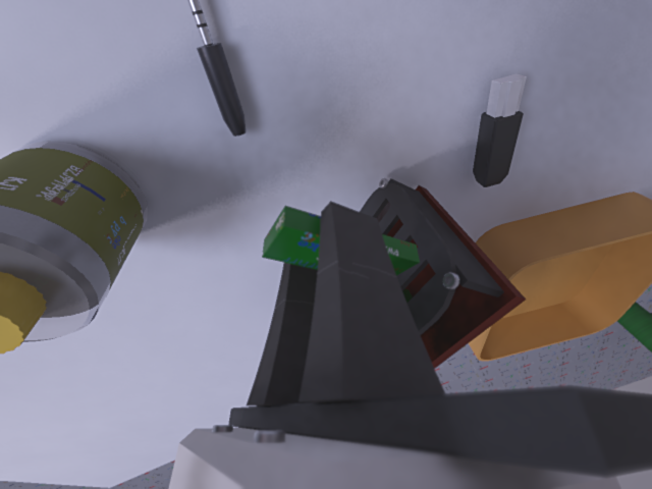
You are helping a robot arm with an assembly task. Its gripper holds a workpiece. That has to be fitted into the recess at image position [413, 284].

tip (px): (399, 265)
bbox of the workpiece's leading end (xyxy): [381, 244, 420, 283]
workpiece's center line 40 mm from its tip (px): (299, 240)
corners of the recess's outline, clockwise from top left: (426, 259), (435, 273), (401, 309), (394, 293)
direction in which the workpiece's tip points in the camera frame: [0.89, 0.23, 0.40]
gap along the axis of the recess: 12 mm
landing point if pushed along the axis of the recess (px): (422, 272)
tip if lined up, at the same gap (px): (389, 278)
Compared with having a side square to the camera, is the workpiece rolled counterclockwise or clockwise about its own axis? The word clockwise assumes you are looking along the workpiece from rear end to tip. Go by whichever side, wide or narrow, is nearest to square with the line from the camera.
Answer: counterclockwise
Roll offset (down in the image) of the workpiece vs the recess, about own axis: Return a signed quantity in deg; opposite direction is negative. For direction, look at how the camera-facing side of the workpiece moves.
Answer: 21
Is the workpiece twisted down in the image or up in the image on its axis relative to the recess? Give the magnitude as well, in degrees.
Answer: down, 21 deg
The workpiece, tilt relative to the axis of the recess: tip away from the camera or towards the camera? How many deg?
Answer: towards, 1 deg
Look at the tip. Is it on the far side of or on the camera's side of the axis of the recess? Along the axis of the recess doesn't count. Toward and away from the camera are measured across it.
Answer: camera's side
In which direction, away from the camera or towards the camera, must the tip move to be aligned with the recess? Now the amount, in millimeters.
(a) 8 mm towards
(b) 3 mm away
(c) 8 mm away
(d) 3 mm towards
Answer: b
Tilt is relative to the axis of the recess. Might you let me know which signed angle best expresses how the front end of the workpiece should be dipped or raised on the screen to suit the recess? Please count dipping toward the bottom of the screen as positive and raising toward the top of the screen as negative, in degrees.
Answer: +2°
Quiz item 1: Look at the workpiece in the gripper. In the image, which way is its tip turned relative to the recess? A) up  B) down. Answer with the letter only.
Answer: A
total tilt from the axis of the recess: 3 deg
